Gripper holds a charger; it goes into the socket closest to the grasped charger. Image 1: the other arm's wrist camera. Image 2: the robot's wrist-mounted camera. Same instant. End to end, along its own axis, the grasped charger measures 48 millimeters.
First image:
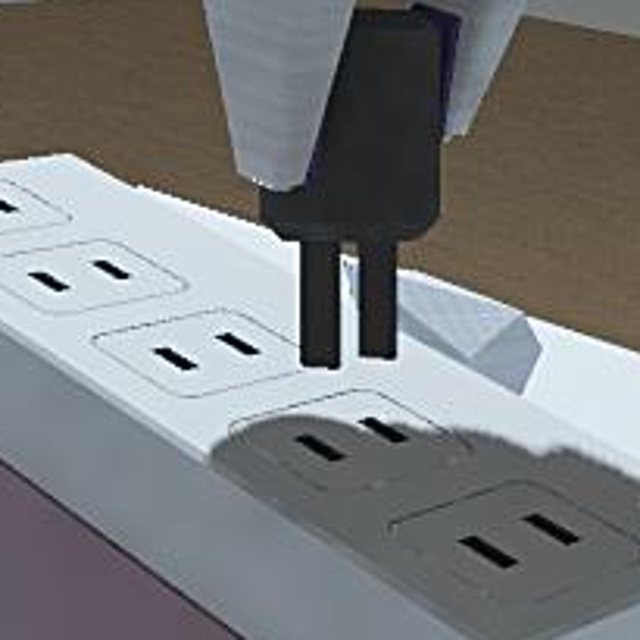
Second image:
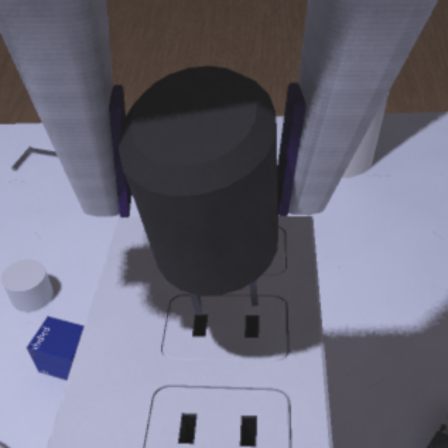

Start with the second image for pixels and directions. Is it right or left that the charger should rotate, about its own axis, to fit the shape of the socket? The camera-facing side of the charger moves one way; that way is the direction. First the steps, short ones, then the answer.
Across its tip, its midline runs from (194, 303) to (257, 294)
Matched to the socket, that would run from (194, 300) to (257, 297)
So it's rolled about 6° right
Answer: Left
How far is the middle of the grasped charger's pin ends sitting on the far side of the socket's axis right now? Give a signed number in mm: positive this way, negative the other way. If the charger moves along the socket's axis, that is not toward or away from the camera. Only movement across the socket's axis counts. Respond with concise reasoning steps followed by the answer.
The second image: tip at (225, 298), socket at (225, 325)
The first image: tip at (349, 363), socket at (352, 438)
Let g be the gap along the axis, d the offset away from the second image's camera, and s the offset to the right in the second image
s ≈ -0.1 mm
In the second image it looks 6.1 mm out along the axis: 0.75 g + 0.66 d = 6.1
In the first image it looks 10.3 mm out along the axis: 0.9 g - 0.27 d - 0.34 s = 10.3
Solving: g = 10.6 mm, d = -2.8 mm
Answer: -2.8
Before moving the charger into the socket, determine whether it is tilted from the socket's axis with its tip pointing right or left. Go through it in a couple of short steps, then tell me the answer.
Tip at (225, 298)
30 mm back along its center line: (208, 203)
If it were straight, that would be at (225, 168)
The difference has a component of 16.9 px left
At about 5.57 px/mm, that's 16.9 / 5.57 = 3.0 mm
Its rear end leans asin(3.0 / 30) = 6° that way, so its tip points right
Answer: Right
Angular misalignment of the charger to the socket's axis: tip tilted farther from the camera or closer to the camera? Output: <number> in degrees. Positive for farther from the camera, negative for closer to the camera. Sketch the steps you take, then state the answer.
If it were straight, the charger would be seen about 51° from end-on
It's seen about 34° from end-on
Its rear end leans 51 - 34 = 17° closer to the camera, so its tip points farther from the camera
Answer: +17
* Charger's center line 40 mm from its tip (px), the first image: (348, 73)
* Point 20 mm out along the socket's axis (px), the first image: (375, 309)
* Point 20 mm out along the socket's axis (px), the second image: (226, 255)
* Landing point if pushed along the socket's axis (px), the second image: (225, 333)
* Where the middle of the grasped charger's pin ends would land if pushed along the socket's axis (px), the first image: (338, 430)
